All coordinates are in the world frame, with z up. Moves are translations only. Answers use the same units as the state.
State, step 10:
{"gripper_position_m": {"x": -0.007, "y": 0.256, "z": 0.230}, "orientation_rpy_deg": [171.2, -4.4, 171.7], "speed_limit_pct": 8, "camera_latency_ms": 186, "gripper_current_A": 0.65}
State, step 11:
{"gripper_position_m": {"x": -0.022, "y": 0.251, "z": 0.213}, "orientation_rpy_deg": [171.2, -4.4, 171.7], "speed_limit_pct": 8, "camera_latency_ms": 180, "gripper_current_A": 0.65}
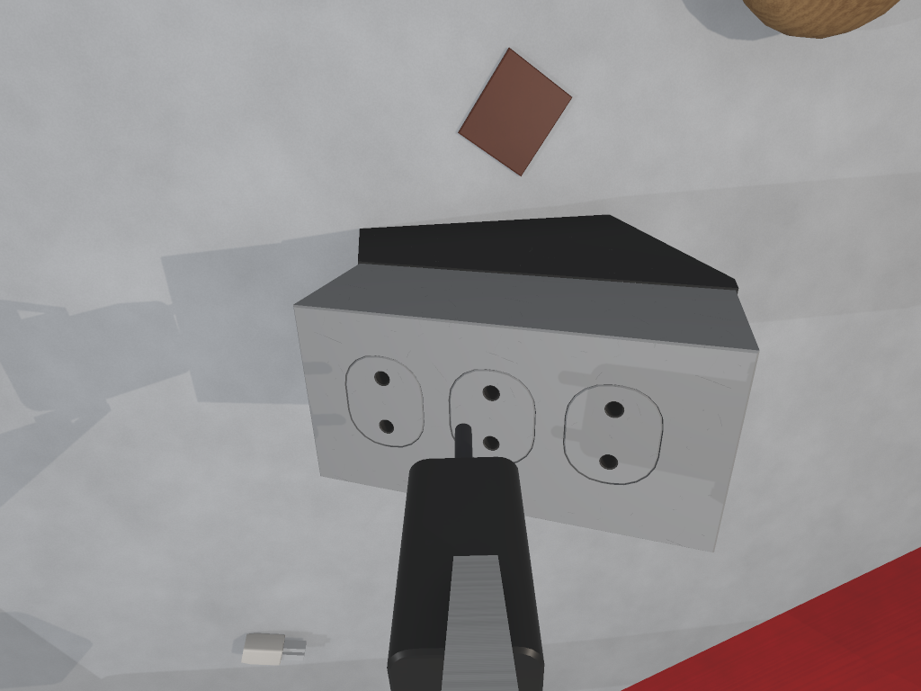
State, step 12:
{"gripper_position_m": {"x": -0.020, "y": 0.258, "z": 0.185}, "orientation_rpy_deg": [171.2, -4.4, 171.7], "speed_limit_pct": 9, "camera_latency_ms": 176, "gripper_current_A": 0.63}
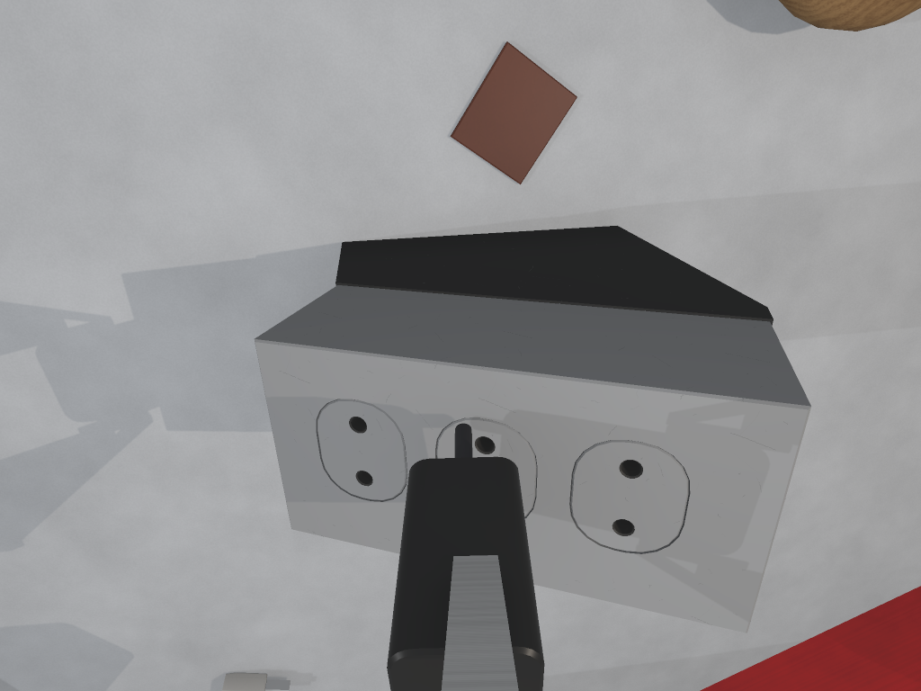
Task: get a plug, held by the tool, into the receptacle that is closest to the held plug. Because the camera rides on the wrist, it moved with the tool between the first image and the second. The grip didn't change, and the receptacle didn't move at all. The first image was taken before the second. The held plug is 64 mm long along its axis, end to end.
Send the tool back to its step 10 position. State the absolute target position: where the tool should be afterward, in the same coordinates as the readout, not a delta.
{"x": -0.007, "y": 0.256, "z": 0.230}
